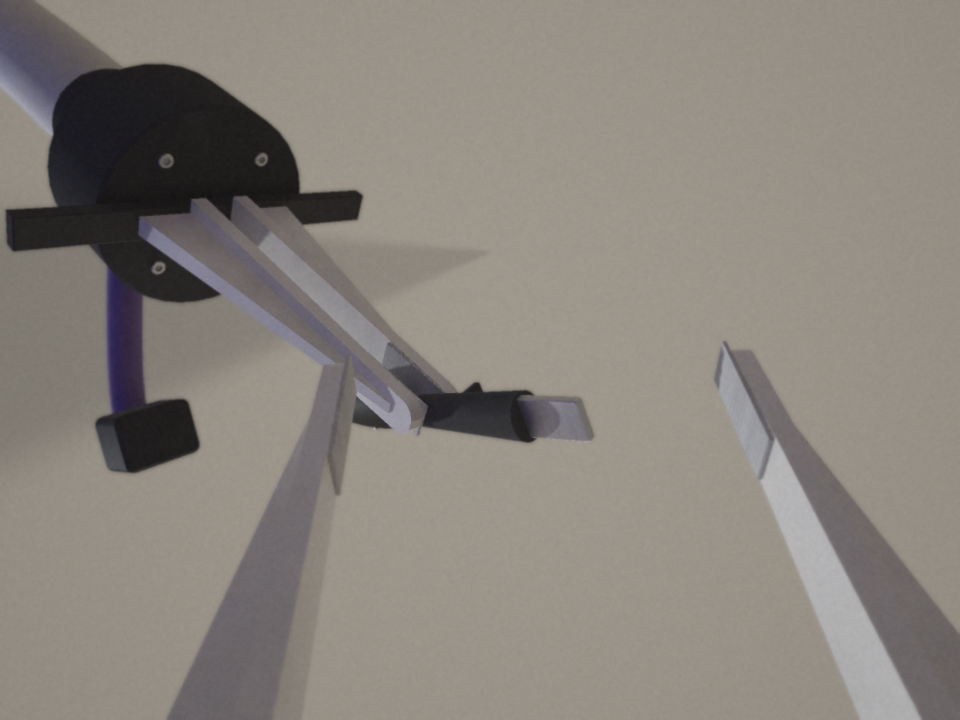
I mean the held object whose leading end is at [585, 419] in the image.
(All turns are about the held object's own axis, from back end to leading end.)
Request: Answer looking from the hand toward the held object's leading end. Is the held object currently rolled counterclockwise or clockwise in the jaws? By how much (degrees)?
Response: Clockwise, 17 degrees
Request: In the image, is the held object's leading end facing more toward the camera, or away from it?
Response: Toward
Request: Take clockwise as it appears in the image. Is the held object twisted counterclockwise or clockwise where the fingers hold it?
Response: Counterclockwise
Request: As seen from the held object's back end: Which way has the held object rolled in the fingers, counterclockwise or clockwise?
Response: Clockwise
